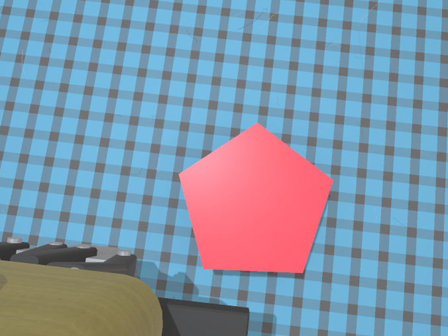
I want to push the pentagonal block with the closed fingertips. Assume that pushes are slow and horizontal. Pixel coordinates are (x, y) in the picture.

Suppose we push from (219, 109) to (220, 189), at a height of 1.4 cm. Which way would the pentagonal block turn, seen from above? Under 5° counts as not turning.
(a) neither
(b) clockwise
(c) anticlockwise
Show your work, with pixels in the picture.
In the picture, it goes mostly down.
The center of mass is at (253, 202).
The push's line passes left of the center of mass.
Pushing down, left of the center of mass, turns it counterclockwise.
Answer: c
